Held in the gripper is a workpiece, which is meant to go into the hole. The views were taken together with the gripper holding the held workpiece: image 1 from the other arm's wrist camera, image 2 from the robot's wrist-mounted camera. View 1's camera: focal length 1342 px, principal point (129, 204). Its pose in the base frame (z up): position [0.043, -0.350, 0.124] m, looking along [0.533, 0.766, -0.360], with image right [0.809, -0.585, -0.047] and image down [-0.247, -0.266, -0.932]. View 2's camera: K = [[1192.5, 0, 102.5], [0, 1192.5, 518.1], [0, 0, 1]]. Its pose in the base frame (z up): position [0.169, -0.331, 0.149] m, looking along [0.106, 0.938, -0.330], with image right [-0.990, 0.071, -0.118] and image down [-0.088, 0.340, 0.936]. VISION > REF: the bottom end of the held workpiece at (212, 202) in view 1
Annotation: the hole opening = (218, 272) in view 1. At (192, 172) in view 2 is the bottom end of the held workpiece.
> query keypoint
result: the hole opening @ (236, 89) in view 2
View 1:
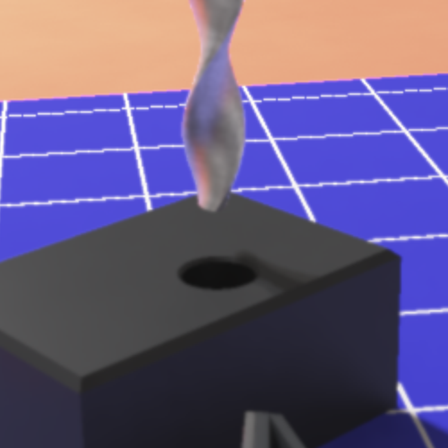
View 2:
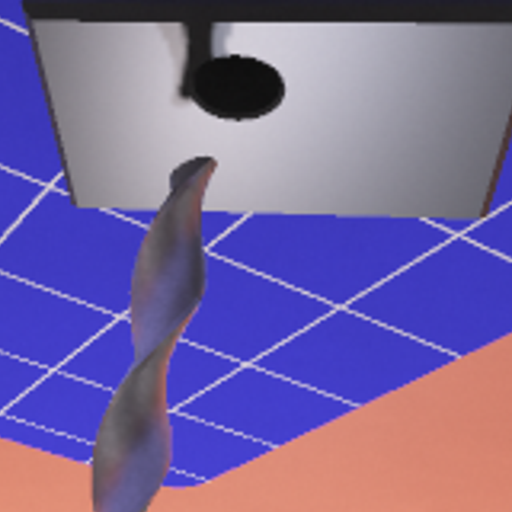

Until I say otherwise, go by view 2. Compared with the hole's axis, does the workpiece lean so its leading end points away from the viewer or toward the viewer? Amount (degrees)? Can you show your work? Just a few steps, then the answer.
If it were straight, the workpiece would be seen about 54° from end-on
It's seen about 58° from end-on
Its tail end leans 58 - 54 = 4° away from the viewer, so its leading end points toward the viewer
So: toward, 4°
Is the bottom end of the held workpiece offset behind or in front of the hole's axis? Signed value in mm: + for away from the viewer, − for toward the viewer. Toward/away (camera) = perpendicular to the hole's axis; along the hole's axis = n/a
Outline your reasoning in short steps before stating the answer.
View 2: leading end at (192, 172), hole at (236, 89)
View 1: leading end at (212, 202), hole at (218, 272)
Let g be the gap along the axis, d the offset away from view 2's camera, and s the offset to the right in view 2
s ≈ -5.2 mm
In view 2 it looks 12.0 mm out along the axis: 0.77 g + 0.64 d + 0.01 s = 12.0
In view 1 it looks -0.7 mm across the axis (right is positive): -0.59 d - 0.81 s = -0.7
Solving: g = 8.7 mm, d = 8.3 mm
So: 8.3
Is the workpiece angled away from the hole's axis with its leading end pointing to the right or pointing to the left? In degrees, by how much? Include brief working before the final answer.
Leading end at (192, 172)
50 mm back along its center line: (125, 485)
If it were straight, that would be at (157, 483)
The difference has a component of 32.9 px to the left
At about 7.34 px/mm, that's 32.9 / 7.34 = 4.5 mm
Its tail end leans asin(4.5 / 50) = 5° that way, so its leading end points to the right
So: right, 5°
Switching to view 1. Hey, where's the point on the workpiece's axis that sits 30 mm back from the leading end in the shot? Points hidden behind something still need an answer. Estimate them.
(215, 29)
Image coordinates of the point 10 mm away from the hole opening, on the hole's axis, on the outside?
(217, 217)
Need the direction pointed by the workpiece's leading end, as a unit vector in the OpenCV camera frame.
[0.00, 0.96, 0.27]
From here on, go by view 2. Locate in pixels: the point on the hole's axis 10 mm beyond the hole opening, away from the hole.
(231, 146)
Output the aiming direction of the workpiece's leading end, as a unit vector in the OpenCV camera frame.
[0.21, -0.94, 0.27]
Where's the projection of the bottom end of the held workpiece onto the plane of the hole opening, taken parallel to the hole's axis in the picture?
(198, 123)
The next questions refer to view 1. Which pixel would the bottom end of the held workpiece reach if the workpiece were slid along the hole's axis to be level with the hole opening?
(213, 249)
